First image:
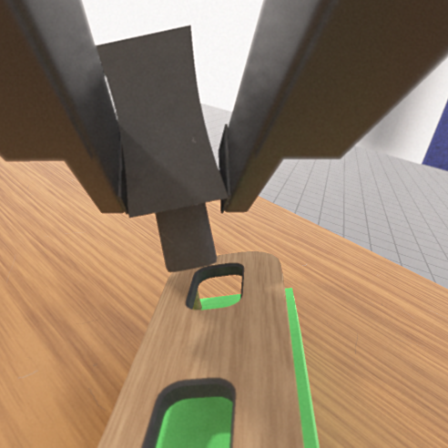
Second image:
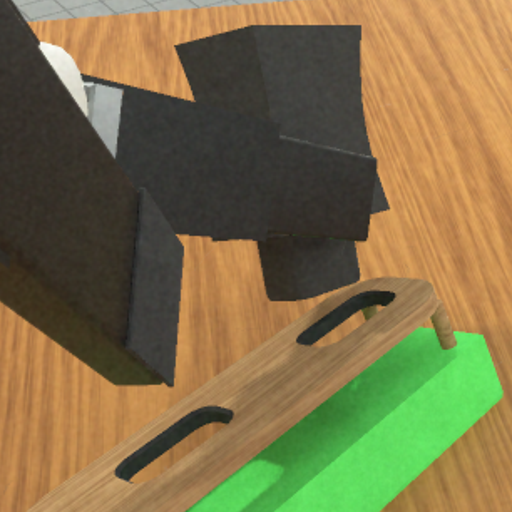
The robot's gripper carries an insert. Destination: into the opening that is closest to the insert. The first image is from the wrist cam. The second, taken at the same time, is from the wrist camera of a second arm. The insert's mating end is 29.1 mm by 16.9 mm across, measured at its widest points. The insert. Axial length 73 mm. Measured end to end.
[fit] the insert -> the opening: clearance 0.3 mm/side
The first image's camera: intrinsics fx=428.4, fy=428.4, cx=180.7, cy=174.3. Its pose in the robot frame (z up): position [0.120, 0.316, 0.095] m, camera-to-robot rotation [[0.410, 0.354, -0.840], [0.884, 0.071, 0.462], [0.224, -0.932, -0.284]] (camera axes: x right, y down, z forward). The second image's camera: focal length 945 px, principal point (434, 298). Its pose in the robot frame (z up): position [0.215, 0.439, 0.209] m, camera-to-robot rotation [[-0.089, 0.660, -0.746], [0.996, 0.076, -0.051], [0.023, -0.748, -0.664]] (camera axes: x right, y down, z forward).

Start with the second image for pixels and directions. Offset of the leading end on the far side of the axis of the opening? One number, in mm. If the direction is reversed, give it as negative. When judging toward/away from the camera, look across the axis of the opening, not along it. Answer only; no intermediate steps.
3.6

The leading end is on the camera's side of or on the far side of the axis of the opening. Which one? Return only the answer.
Far side

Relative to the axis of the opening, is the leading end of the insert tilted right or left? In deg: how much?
12.8 degrees left

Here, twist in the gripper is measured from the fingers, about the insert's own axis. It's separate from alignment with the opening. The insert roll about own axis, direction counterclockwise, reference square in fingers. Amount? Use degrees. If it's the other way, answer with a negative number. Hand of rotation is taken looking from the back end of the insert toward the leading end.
-3.1

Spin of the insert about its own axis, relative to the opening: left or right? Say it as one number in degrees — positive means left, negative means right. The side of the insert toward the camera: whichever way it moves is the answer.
-11.5

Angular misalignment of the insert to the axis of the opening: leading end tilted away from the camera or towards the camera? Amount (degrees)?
10.7 degrees towards

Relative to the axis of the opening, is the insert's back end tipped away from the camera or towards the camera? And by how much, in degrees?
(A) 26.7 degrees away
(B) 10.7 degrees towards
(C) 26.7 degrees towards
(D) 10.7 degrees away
D
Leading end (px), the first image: (192, 263)
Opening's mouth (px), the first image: (216, 284)
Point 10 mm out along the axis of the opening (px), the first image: (210, 258)
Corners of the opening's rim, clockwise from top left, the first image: (197, 268), (242, 262), (239, 304), (185, 310)
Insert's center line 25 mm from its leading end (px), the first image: (178, 191)
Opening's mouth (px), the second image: (346, 317)
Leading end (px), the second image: (315, 290)
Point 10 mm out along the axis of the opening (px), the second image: (334, 287)
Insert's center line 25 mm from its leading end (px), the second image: (300, 206)
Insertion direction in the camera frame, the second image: [0.32, 0.87, 0.39]
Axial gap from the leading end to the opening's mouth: 10.3 mm
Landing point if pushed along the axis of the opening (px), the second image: (328, 320)
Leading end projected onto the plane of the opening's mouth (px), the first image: (199, 289)
